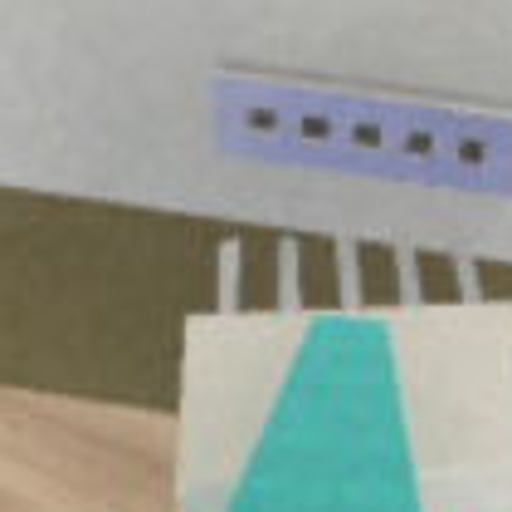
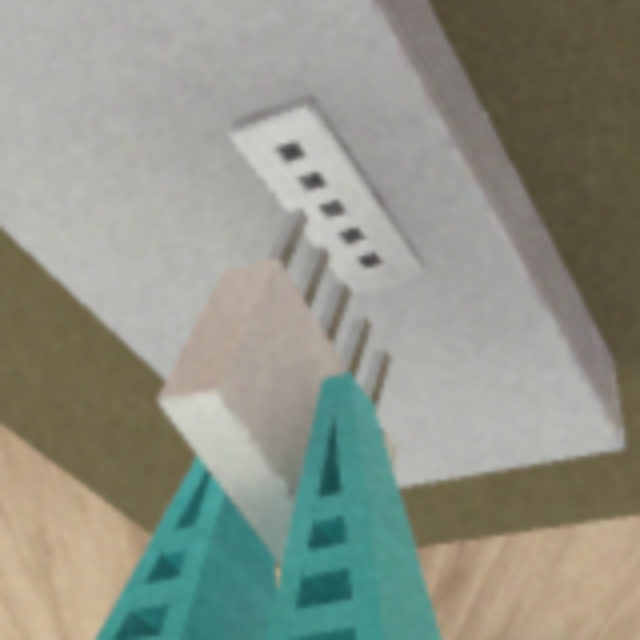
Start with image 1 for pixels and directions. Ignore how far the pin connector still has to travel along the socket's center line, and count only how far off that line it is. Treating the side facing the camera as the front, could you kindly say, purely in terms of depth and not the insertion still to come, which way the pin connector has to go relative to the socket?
Toward the front

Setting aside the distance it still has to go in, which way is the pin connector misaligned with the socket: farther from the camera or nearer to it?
Farther

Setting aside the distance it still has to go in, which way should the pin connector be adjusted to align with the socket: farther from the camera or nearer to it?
Nearer

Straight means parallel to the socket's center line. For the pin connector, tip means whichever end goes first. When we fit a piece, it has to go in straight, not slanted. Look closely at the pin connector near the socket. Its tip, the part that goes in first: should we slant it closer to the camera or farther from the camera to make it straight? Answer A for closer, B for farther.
A

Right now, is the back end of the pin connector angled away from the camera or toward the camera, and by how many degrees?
Toward the camera, 6.3 degrees

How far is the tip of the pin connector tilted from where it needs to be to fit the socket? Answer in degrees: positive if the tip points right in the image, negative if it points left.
-12.6°
